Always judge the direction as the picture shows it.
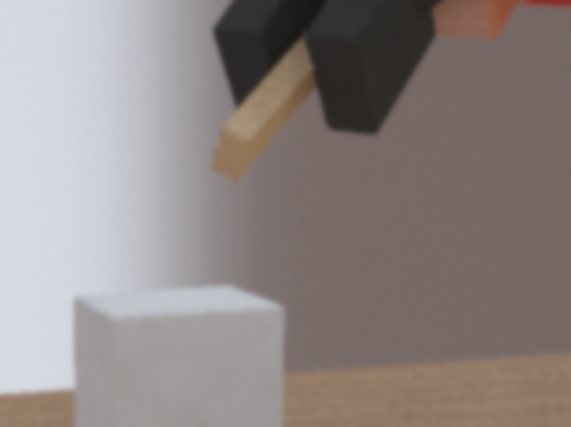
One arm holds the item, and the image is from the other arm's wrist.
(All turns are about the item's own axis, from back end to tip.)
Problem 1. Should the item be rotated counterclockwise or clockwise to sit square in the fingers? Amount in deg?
Counterclockwise, 23.3°
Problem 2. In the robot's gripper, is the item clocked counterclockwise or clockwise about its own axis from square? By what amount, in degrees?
Clockwise, 23.3°
